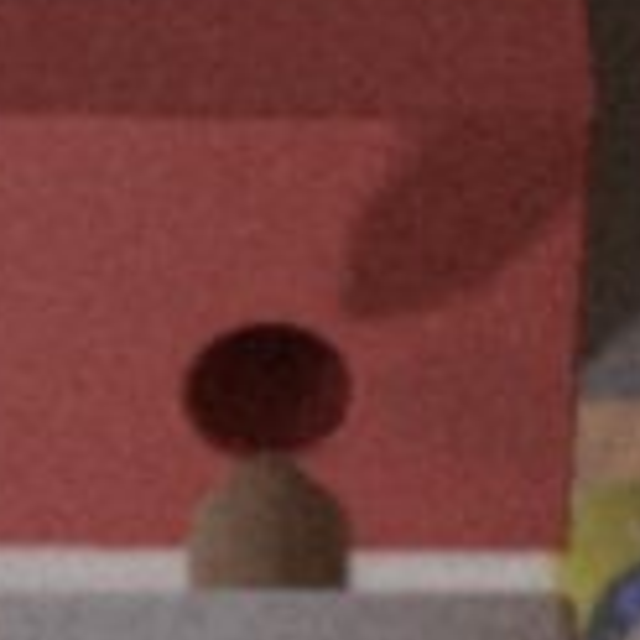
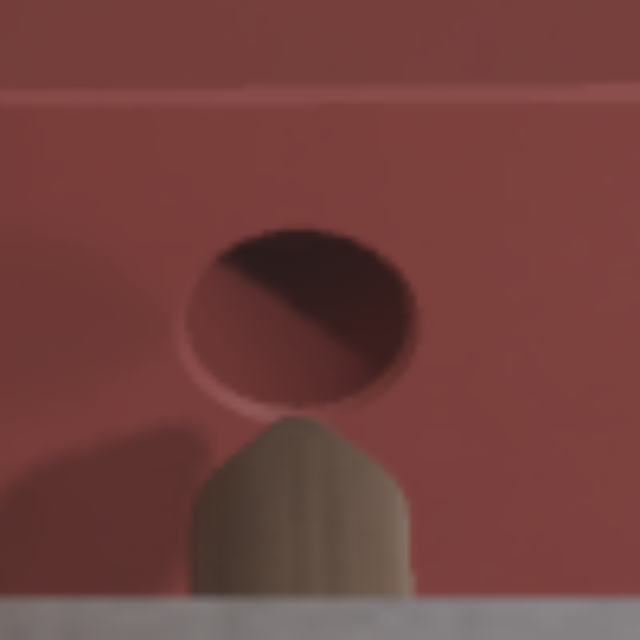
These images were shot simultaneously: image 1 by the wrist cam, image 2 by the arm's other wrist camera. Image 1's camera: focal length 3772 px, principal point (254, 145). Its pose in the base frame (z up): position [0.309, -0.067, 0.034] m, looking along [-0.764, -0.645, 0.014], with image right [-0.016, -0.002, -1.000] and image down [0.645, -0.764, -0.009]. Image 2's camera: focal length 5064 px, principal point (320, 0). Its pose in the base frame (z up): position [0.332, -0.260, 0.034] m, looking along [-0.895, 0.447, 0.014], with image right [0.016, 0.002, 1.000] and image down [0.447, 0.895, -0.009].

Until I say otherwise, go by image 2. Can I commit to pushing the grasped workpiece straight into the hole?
Yes. It's lined up and straight, so slide it straight in.
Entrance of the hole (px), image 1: (271, 394)
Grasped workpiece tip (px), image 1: (271, 473)
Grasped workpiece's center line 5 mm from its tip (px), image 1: (269, 550)
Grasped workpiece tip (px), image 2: (297, 441)
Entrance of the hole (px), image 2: (297, 327)
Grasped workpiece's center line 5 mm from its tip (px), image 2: (300, 545)
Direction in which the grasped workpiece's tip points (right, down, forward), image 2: [-0.02, -0.55, 0.84]
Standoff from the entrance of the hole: 5.6 mm
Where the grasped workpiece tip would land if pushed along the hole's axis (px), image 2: (295, 331)
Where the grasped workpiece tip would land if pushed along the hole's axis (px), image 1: (273, 391)
